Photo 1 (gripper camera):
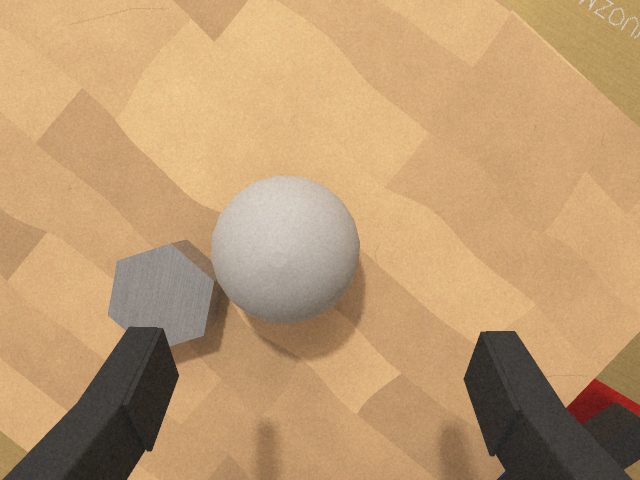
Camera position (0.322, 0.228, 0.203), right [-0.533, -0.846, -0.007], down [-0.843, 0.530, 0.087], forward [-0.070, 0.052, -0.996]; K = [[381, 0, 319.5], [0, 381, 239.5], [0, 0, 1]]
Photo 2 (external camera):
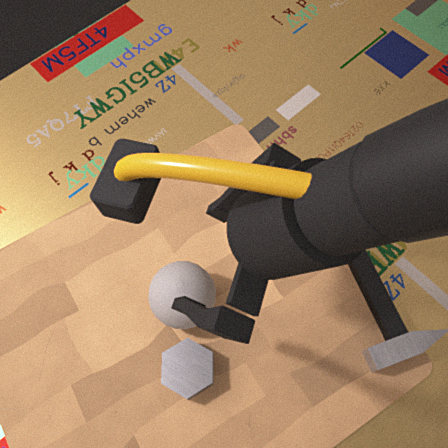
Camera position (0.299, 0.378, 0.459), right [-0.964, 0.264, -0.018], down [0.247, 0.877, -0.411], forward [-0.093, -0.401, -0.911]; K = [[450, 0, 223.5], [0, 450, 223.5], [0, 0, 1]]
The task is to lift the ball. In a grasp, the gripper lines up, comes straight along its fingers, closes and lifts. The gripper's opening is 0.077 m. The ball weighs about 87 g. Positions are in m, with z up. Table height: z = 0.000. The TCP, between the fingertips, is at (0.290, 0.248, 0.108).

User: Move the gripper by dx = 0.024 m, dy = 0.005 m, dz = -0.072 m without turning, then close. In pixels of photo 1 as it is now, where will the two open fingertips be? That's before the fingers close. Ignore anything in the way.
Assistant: (195, 251) and (369, 253)

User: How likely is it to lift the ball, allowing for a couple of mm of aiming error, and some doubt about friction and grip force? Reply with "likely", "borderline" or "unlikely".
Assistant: likely

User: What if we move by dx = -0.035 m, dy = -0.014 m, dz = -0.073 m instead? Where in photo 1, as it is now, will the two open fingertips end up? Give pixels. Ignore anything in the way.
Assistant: (304, 338) and (474, 340)

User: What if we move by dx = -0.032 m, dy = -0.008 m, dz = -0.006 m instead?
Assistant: (267, 422) and (543, 426)

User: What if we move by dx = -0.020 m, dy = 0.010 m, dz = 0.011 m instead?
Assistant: (167, 462) and (496, 466)

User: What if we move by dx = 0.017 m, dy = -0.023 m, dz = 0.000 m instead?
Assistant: (210, 250) and (517, 253)
